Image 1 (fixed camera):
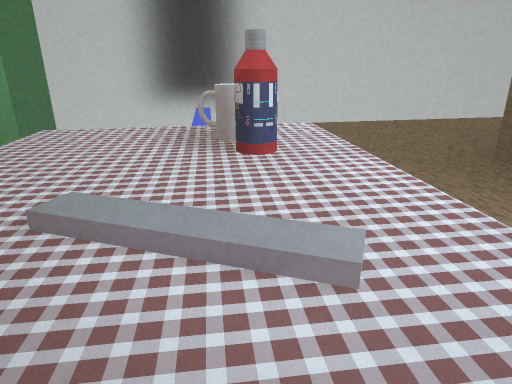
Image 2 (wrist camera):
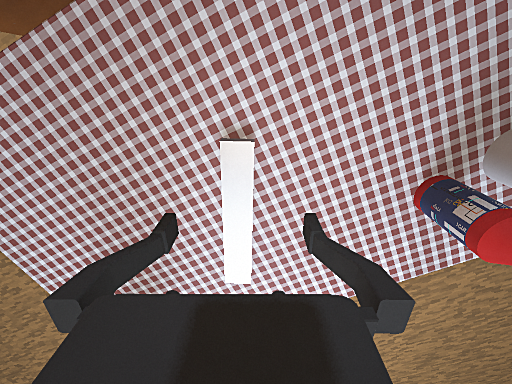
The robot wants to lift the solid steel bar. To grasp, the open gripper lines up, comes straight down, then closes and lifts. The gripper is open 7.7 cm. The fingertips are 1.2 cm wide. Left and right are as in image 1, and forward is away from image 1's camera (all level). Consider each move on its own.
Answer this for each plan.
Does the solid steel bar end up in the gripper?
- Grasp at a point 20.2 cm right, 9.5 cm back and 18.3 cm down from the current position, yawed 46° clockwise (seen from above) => No.
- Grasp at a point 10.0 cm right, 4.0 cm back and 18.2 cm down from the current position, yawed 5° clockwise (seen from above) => Yes.
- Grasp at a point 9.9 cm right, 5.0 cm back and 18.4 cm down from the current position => Yes.
